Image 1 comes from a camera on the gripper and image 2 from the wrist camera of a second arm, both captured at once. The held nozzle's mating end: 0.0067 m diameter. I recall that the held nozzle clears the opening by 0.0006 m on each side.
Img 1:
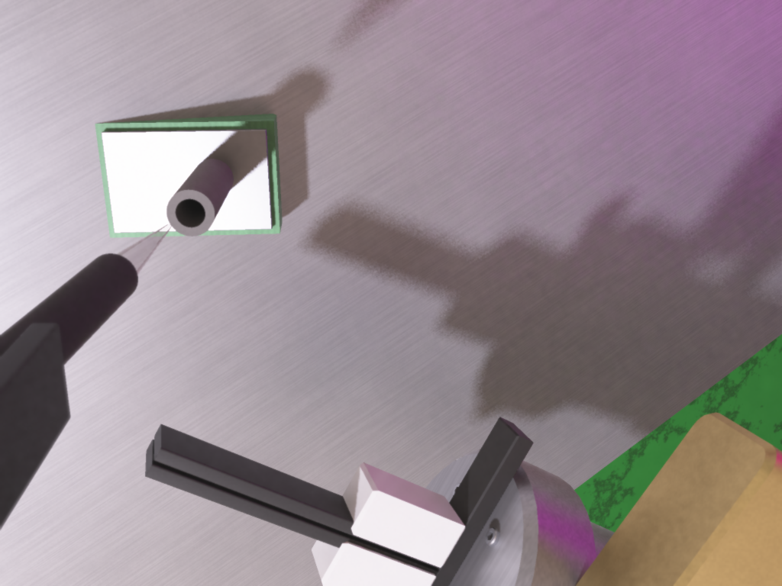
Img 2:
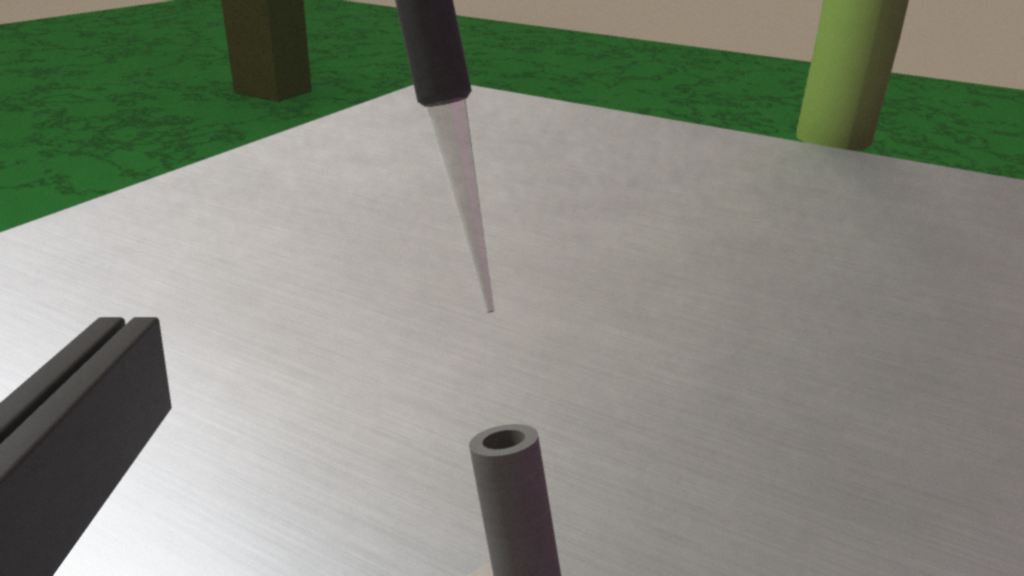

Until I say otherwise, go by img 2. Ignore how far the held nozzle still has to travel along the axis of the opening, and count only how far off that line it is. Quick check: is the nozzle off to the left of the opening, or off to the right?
It's off to the right.

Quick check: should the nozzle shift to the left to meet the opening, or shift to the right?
It should shift to the left.

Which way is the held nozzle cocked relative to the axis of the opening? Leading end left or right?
Right

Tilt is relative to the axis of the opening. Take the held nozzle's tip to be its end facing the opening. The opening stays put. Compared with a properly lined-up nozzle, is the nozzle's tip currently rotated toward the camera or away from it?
The tip is rotated 5° toward the camera.

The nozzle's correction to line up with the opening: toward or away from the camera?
Toward

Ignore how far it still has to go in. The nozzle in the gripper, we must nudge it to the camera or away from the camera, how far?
To the camera, 2 mm.
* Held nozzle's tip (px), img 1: (168, 226)
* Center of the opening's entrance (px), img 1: (190, 213)
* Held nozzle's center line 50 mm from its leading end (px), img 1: (90, 298)
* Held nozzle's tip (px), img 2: (490, 311)
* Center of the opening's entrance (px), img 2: (503, 439)
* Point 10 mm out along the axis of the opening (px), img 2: (494, 388)
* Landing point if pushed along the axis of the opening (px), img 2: (511, 432)
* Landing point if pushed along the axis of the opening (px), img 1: (185, 203)
